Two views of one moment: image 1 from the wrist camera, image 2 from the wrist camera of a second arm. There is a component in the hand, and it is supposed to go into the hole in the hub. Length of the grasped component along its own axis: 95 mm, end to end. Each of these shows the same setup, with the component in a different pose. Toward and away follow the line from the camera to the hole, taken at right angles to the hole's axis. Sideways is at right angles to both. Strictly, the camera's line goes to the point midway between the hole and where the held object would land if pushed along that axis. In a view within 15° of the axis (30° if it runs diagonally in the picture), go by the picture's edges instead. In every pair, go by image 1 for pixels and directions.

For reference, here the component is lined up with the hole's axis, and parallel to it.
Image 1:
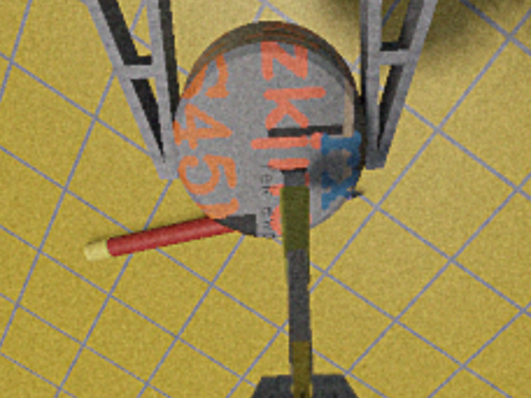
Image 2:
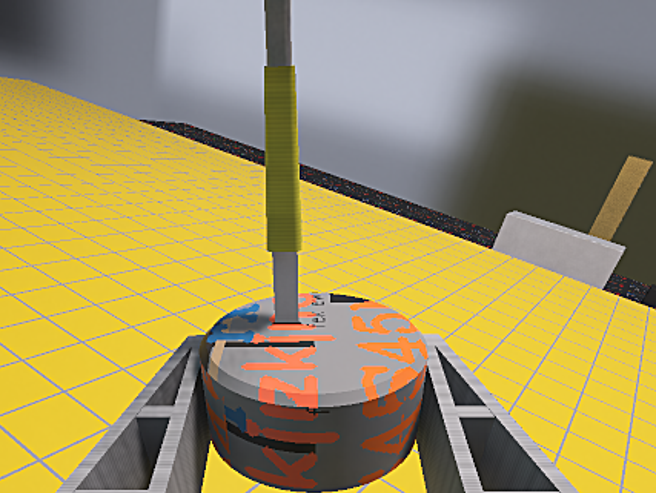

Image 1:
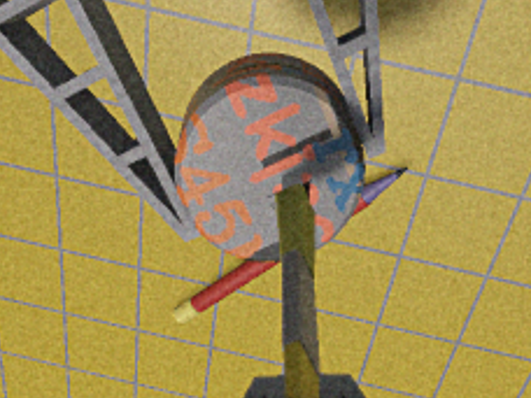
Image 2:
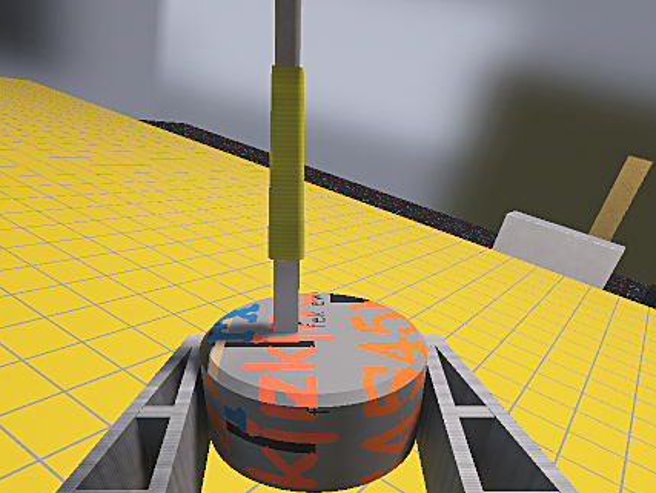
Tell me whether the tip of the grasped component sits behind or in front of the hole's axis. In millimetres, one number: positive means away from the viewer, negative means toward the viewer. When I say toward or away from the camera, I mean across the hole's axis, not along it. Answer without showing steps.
-4.1

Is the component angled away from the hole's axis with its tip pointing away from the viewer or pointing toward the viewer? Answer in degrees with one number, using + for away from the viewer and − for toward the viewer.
0

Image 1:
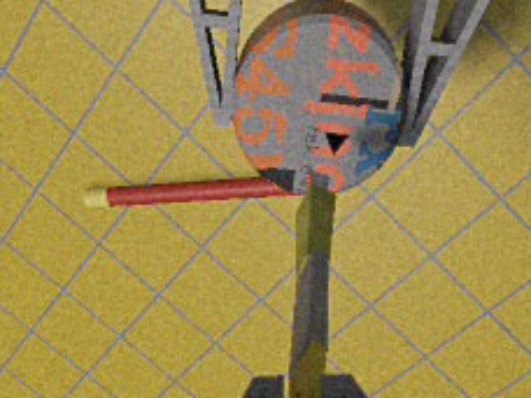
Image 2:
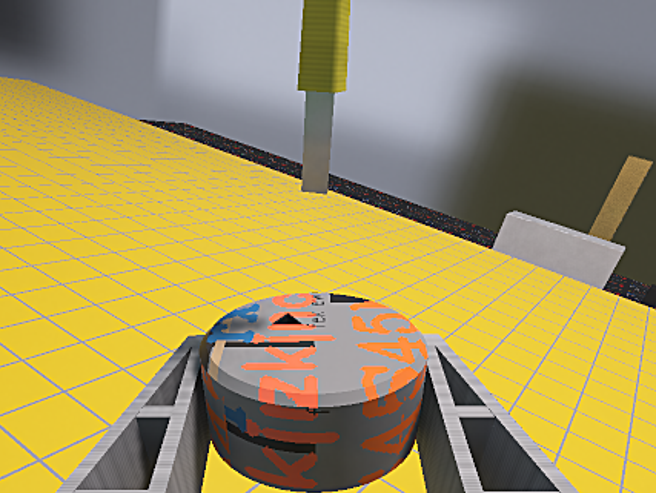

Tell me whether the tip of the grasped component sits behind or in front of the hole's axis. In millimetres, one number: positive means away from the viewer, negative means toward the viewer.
-1.6

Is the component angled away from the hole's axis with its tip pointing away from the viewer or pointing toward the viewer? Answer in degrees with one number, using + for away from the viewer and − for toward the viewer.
1

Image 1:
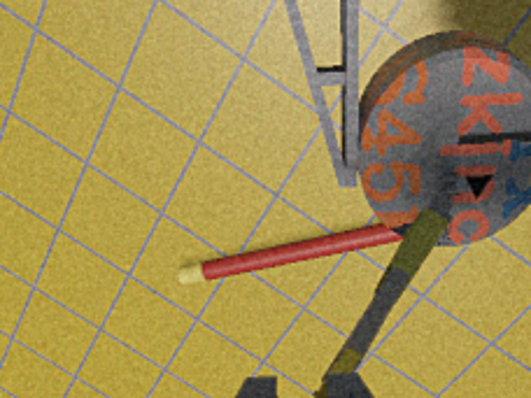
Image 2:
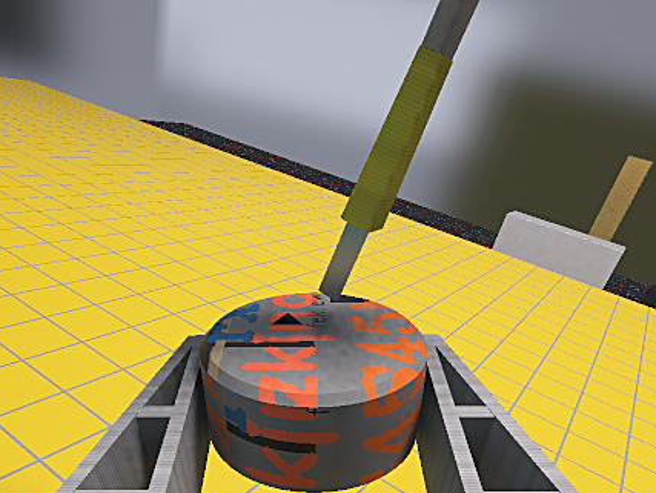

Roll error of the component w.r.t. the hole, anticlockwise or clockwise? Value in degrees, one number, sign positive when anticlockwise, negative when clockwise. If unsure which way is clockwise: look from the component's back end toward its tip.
-28

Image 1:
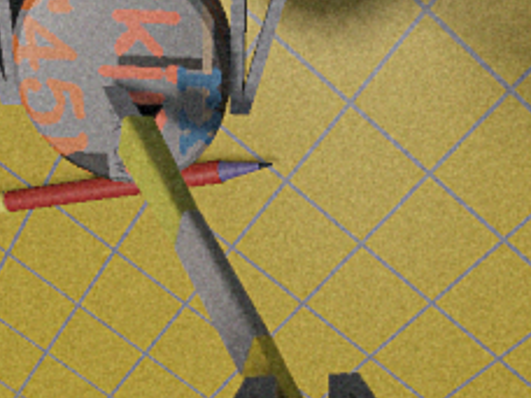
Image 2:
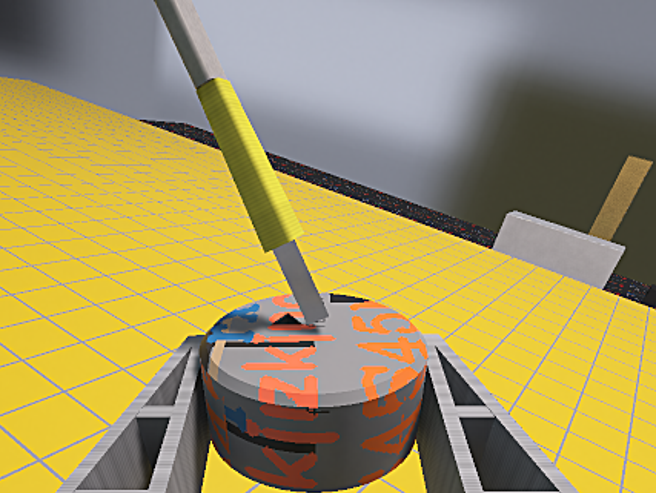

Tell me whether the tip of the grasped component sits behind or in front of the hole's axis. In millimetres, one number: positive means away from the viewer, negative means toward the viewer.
-0.9

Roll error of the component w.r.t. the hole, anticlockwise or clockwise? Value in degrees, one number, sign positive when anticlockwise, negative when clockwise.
-11

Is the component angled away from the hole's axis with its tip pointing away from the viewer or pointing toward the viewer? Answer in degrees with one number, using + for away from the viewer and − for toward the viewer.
-1
